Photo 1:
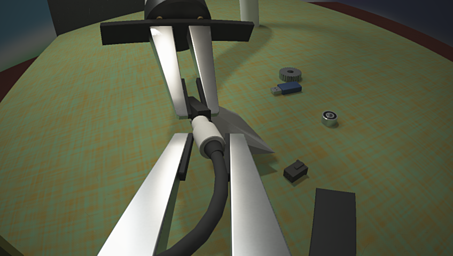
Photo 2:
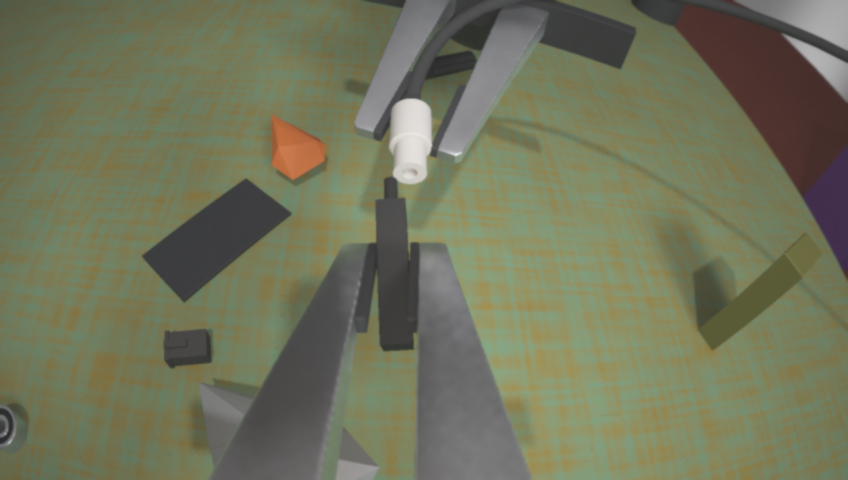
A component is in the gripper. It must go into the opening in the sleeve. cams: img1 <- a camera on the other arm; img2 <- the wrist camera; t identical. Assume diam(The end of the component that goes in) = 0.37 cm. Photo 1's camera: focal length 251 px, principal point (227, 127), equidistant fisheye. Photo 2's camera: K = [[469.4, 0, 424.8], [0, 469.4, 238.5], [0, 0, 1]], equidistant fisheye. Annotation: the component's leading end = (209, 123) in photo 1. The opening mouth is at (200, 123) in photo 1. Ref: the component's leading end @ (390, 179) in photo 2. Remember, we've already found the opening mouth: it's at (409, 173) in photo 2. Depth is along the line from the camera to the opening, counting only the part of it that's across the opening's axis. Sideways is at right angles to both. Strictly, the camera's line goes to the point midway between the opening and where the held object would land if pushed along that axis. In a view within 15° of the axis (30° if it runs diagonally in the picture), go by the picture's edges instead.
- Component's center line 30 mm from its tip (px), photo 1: (194, 109)
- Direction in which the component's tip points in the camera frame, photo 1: [0.39, 0.32, -0.87]
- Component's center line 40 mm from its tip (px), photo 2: (396, 325)
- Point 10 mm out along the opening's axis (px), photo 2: (409, 203)
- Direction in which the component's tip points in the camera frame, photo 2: [-0.06, -0.92, 0.38]
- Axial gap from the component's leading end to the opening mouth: 0.13 cm
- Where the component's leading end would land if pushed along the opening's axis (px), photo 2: (390, 176)
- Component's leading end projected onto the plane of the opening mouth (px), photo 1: (209, 124)
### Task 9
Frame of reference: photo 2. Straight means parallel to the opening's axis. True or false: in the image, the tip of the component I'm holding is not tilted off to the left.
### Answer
False
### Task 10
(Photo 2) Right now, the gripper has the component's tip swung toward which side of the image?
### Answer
Left
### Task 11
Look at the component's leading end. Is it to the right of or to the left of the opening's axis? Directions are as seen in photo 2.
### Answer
Left
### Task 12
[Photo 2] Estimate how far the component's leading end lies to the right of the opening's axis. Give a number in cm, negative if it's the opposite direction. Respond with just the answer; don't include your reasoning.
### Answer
-0.52
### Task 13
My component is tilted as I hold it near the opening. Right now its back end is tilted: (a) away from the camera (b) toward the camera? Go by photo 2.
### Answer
a
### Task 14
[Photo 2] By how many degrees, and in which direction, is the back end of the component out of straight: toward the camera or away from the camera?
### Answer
8°, away from the camera
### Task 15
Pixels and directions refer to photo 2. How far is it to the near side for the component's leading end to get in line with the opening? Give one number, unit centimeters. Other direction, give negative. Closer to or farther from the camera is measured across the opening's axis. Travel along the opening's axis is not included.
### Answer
0.14
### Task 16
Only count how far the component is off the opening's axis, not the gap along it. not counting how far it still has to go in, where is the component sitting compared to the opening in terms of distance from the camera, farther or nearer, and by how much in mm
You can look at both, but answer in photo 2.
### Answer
farther, 1.4 mm
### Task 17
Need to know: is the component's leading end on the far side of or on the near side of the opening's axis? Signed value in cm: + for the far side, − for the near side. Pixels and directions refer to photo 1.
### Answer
0.34
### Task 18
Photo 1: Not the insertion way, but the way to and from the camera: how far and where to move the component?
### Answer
3.4 mm closer to the camera
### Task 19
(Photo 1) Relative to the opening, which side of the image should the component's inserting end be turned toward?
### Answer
Left
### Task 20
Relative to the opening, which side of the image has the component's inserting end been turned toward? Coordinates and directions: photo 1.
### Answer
Right
